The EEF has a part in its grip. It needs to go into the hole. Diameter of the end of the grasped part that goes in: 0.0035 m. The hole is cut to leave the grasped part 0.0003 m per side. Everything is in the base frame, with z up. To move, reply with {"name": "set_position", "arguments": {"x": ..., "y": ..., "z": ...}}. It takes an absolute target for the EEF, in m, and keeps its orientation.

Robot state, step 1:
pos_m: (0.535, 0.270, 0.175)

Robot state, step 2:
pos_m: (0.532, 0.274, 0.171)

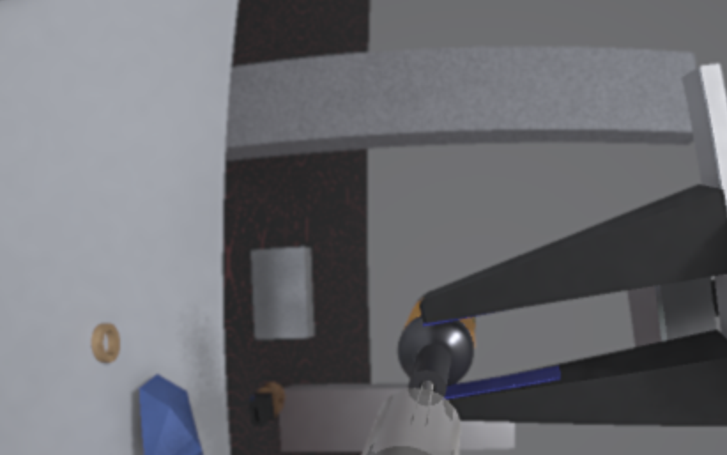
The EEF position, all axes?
(0.532, 0.274, 0.171)

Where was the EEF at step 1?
(0.535, 0.270, 0.175)

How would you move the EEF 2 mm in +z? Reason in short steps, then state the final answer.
Now at (0.532, 0.274, 0.171)
Move by (0.000, 0.000, 0.002)
x: 0.532 + 0.000 = 0.532
y: 0.274 + 0.000 = 0.274
z: 0.171 + 0.002 = 0.173
Final answer: {"name": "set_position", "arguments": {"x": 0.532, "y": 0.274, "z": 0.173}}
